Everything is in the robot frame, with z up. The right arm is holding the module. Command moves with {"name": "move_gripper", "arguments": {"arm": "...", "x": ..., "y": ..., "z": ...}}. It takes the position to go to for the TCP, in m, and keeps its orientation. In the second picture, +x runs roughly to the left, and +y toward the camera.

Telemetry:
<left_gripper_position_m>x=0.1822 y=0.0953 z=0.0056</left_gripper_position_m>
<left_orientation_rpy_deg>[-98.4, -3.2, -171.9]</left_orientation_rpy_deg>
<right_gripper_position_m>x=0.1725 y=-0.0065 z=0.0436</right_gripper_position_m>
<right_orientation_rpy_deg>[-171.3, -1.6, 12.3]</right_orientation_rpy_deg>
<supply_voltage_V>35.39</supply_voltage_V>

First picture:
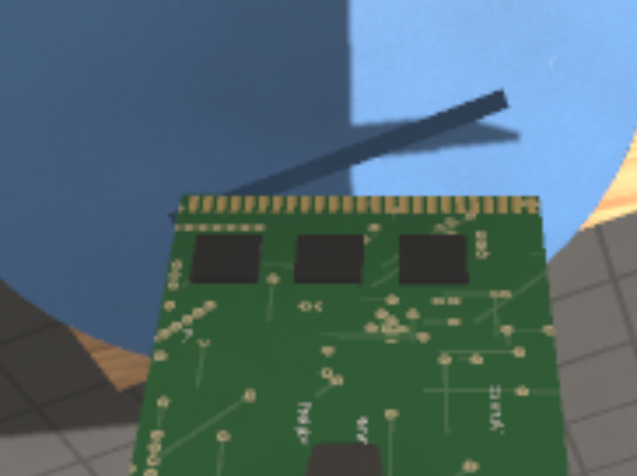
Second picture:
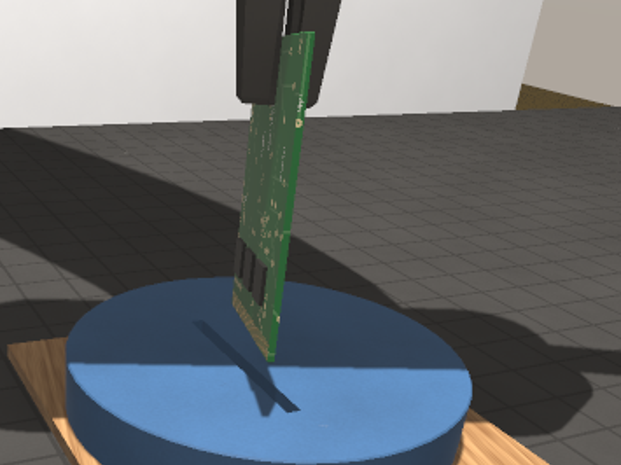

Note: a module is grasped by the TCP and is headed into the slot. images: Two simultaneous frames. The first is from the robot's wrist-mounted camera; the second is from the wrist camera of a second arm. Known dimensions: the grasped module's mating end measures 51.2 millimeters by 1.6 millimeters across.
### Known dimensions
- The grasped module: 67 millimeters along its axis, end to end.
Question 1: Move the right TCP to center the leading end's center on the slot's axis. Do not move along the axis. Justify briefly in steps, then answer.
Now at x=0.1725 y=-0.0065 z=0.0436
Move by x=0.0015 y=-0.0021 z=0.0000
x: 0.1725 + 0.0015 = 0.1740
y: -0.0065 - 0.0021 = -0.0086
z: 0.0436 + 0.0000 = 0.0436
Answer: {"name": "move_gripper", "arguments": {"arm": "right", "x": 0.1740, "y": -0.0086, "z": 0.0436}}
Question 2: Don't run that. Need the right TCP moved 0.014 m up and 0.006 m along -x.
{"name": "move_gripper", "arguments": {"arm": "right", "x": 0.1665, "y": -0.0065, "z": 0.0576}}
